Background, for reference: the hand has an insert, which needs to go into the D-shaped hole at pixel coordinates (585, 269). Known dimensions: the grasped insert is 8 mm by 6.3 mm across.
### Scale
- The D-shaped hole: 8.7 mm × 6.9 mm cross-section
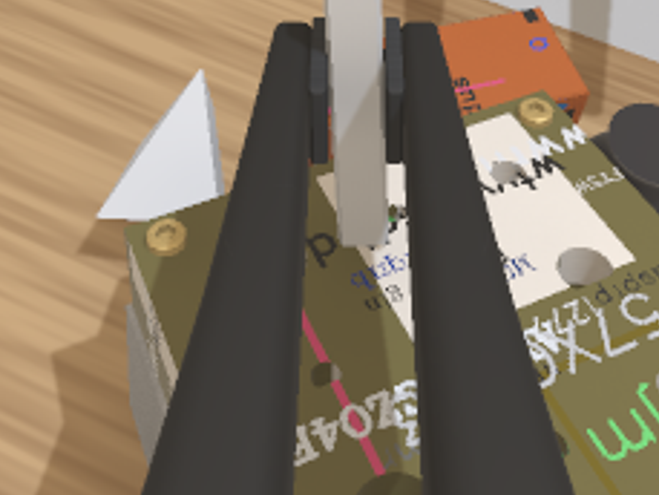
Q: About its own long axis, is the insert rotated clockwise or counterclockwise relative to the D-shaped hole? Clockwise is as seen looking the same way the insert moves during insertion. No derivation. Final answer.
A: clockwise
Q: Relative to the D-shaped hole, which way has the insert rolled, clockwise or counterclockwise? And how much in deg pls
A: 25 deg clockwise
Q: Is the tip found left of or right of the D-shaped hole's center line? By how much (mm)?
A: 34.8 mm left
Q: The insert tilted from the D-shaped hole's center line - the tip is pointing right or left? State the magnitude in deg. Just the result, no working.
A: 3 deg right
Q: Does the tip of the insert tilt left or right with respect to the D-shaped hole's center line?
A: right
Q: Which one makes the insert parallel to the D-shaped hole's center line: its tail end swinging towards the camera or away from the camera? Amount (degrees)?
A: 1 deg away
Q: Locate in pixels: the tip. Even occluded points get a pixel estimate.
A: x=363, y=234
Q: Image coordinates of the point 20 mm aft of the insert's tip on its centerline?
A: x=359, y=139
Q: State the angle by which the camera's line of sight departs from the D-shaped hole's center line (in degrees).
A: 42
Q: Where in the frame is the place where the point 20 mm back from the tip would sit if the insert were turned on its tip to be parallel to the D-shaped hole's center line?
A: x=365, y=138
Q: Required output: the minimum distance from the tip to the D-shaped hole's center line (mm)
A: 34.8
